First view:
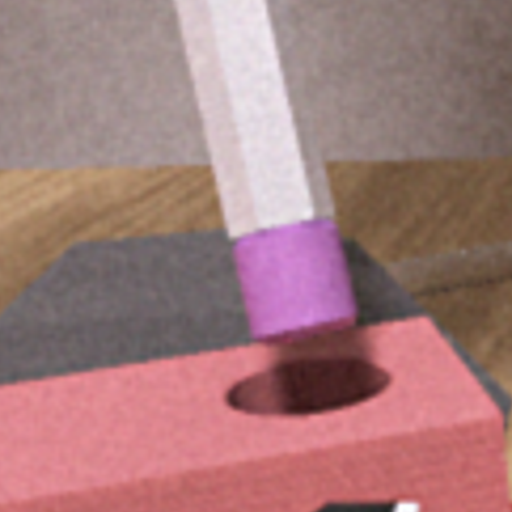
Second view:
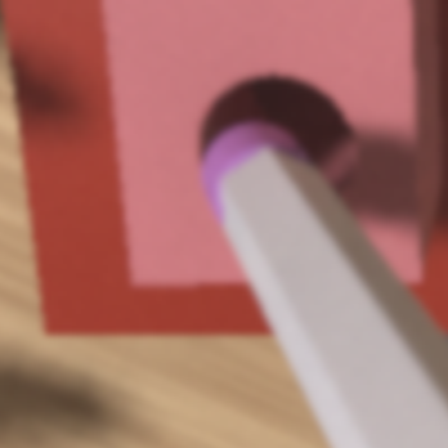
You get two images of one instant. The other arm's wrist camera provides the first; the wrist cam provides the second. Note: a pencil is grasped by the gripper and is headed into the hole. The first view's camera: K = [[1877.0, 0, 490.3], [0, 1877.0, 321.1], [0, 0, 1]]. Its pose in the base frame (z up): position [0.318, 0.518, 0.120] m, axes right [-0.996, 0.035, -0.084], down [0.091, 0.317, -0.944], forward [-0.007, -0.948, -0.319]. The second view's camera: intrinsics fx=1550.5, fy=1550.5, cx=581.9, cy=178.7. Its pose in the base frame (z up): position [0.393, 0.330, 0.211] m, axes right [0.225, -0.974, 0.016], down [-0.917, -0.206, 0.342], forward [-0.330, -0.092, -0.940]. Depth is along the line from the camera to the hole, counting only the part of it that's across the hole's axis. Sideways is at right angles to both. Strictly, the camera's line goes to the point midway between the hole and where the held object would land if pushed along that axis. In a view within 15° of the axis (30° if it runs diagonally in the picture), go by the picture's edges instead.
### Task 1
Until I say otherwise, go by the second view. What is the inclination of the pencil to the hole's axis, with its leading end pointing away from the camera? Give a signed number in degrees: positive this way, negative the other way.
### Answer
13
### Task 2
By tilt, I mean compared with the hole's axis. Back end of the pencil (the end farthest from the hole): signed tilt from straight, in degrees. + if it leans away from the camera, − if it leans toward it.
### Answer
-13°
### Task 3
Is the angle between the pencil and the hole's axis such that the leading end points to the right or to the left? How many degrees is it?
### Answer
15 degrees left
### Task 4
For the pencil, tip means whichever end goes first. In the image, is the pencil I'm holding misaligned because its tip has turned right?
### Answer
No
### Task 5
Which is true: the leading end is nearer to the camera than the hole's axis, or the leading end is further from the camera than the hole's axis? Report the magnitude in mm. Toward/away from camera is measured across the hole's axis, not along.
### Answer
1.1 mm further
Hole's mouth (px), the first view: (308, 384)
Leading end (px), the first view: (308, 337)
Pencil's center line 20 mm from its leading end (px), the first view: (260, 131)
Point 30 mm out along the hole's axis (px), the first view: (270, 78)
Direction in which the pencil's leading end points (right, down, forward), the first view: [0.22, 0.97, 0.00]
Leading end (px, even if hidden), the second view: (252, 170)
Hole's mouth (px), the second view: (277, 150)
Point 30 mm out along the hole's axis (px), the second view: (219, 263)
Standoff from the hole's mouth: 5.3 mm
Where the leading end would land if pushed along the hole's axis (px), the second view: (261, 153)
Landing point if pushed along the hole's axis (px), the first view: (314, 389)
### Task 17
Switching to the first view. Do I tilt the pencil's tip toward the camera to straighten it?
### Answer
No.
